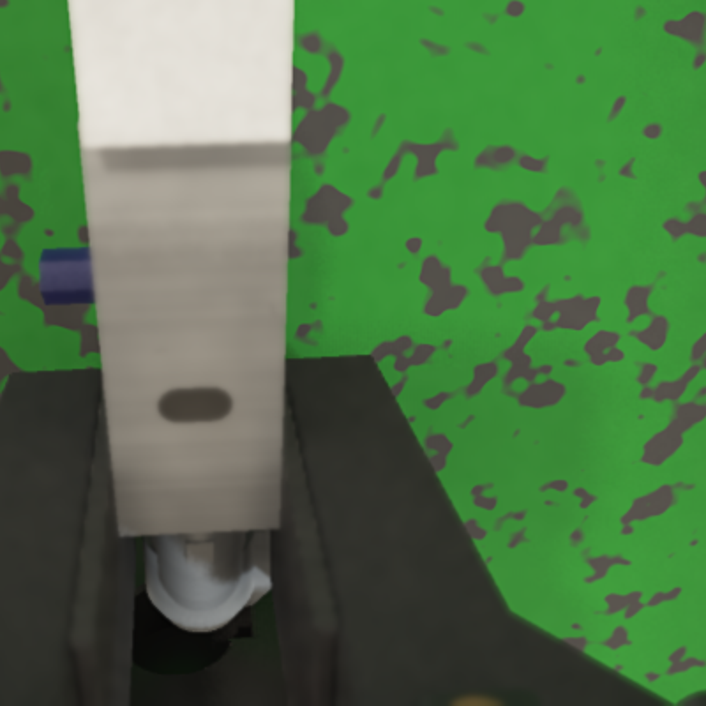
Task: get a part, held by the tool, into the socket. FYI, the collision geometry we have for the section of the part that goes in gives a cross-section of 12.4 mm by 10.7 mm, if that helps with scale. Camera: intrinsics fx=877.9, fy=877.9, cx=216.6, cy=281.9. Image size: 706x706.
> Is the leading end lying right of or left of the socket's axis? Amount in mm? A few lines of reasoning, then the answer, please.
Leading end at (201, 600), socket at (176, 621)
Gap along the axis ≈ 4.9 mm
Pushed straight in, it lands at (202, 634)
Its miss has a component of 25.0 px right
Scale that way ≈ 9.68 px/mm
Offset = 25.0 / 9.68 = 2.6 mm
Final answer: 2.6 mm right

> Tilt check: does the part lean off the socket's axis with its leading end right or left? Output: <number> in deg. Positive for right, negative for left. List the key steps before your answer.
Leading end at (201, 600)
50 mm back along its center line: (184, 122)
If it were straight, that would be at (180, 112)
The difference has a component of 3.2 px right
At about 13.76 px/mm, that's 3.2 / 13.76 = 0.2 mm
Its back end leans asin(0.2 / 50) = 0° that way
Final answer: 0

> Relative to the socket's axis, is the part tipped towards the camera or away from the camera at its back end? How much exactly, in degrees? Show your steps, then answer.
Leading end at (201, 600)
50 mm back along its center line: (184, 122)
If it were straight, that would be at (180, 112)
The difference has a component of 9.4 px towards the camera
At about 4.04 px/mm, that's 9.4 / 4.04 = 2.3 mm
Its back end leans asin(2.3 / 50) = 3° that way, so its leading end points away from the camera
Final answer: 3° towards

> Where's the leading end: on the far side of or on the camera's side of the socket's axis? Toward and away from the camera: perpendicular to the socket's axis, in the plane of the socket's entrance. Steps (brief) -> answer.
Leading end at (201, 600), socket at (176, 621)
Gap along the axis ≈ 4.9 mm
Pushed straight in, it lands at (202, 634)
Its miss has a component of 14.8 px towards the camera
Scale that way ≈ 7.81 px/mm
Offset = 14.8 / 7.81 = 1.9 mm
Final answer: Camera's side

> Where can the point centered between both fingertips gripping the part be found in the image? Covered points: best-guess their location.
(196, 460)

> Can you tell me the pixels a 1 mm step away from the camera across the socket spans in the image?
7.7

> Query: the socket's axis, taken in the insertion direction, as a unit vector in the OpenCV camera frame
[0.02, 0.89, 0.46]

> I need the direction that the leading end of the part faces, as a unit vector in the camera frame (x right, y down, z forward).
[0.01, 0.87, 0.50]
